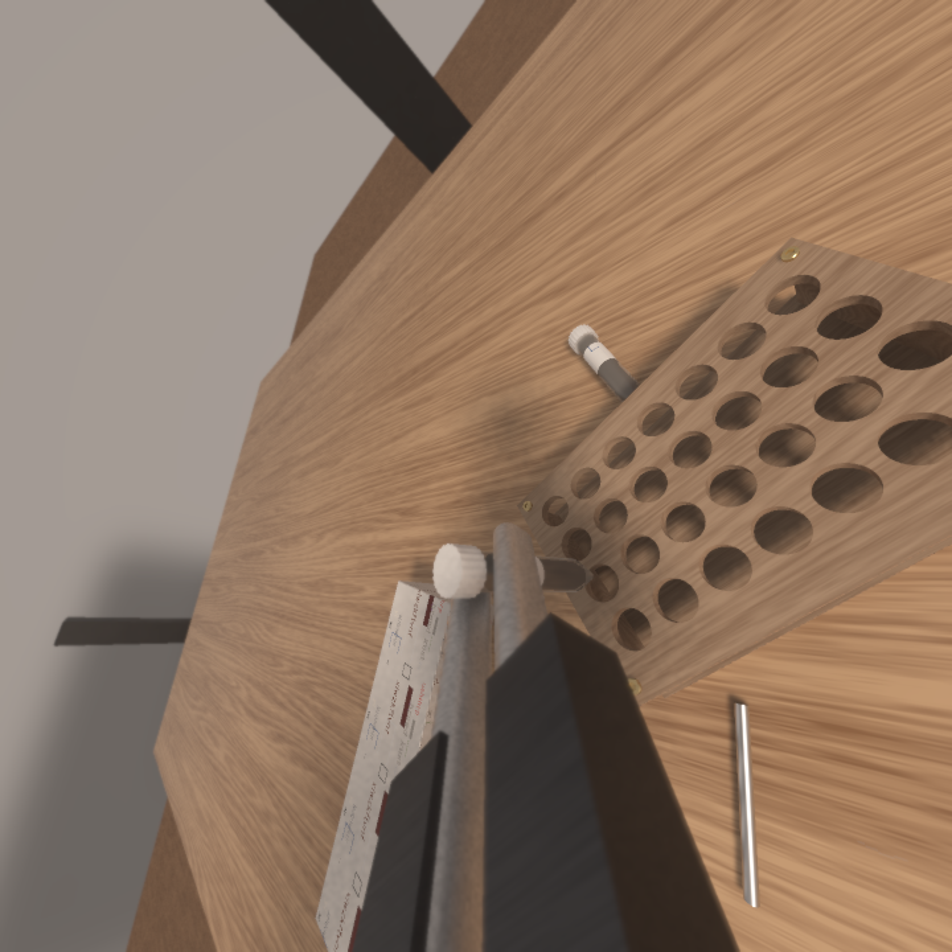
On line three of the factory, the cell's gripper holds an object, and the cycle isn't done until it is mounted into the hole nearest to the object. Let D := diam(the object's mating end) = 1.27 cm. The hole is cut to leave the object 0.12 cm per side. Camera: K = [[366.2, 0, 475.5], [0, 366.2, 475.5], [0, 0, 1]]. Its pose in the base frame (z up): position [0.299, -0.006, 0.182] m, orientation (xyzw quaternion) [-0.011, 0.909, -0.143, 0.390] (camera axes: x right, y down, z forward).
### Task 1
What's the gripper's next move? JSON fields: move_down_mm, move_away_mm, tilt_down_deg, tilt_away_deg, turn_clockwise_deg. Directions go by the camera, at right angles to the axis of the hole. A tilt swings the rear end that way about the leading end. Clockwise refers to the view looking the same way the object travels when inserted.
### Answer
{"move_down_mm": 1.9, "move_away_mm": -3.2, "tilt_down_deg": -5, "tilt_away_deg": -7, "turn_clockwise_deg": 0}

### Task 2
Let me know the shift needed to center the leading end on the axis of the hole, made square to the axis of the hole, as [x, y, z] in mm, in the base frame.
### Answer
[-3.1, 2.0, 0.0]

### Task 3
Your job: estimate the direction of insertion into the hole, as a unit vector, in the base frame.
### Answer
[0.00, 0.00, -1.00]
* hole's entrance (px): (601, 582)
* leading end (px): (589, 576)
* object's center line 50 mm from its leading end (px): (497, 572)
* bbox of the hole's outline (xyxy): [584, 564, 619, 602]
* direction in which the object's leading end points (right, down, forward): [0.79, 0.18, 0.58]
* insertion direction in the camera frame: [0.71, 0.27, 0.65]
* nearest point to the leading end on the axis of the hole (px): (596, 582)
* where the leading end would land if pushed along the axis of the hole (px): (594, 576)
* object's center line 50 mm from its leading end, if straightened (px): (511, 562)
